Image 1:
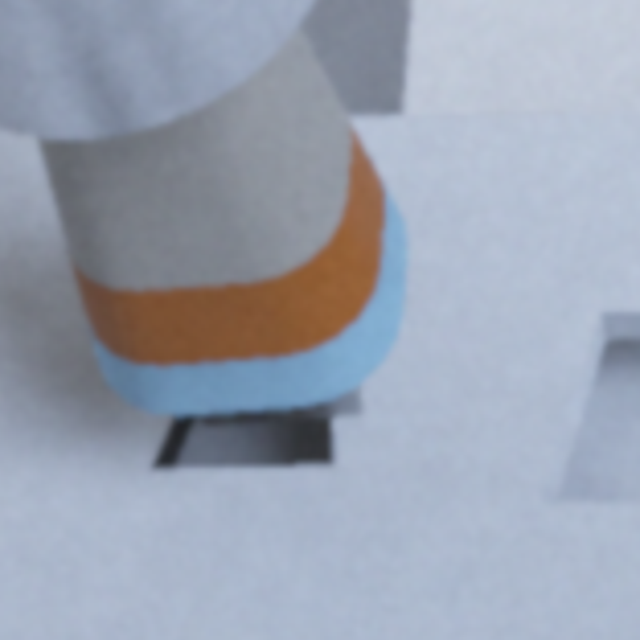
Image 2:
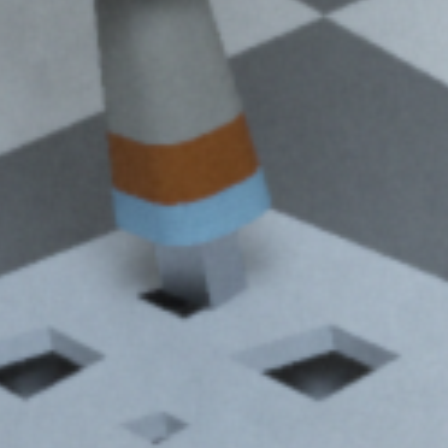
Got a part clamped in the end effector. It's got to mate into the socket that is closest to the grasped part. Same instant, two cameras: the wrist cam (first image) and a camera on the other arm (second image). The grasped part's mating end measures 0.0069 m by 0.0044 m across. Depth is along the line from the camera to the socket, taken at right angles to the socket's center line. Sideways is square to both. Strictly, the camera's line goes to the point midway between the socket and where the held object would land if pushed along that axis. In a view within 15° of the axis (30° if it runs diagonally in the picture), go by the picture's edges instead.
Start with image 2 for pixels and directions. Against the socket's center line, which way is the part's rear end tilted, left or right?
left

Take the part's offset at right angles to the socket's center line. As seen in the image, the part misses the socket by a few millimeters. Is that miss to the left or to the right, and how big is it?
To the right, 2.0 mm

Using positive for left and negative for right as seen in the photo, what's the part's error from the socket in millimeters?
-2.0 mm

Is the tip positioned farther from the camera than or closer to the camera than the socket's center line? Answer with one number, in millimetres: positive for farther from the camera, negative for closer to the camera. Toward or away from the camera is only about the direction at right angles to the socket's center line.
-0.5

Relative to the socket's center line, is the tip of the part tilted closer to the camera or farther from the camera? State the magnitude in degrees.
farther, 1 degree

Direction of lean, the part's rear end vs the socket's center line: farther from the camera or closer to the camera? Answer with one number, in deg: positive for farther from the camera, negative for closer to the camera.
-1

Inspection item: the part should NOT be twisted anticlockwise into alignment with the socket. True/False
True

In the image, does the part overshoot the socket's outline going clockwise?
No.
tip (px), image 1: (290, 376)
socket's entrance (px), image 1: (253, 410)
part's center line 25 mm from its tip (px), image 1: (154, 43)
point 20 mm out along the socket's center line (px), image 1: (144, 140)
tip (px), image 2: (209, 292)
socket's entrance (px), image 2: (185, 297)
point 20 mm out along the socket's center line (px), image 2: (147, 71)
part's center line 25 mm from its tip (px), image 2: (152, 11)
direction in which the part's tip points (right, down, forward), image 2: [0.25, 0.85, 0.47]
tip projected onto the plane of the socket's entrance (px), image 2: (209, 295)
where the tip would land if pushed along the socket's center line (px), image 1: (291, 379)

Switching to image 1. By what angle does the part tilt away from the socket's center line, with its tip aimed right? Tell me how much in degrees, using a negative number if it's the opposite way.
1

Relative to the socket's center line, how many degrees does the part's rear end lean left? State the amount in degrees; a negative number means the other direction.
1
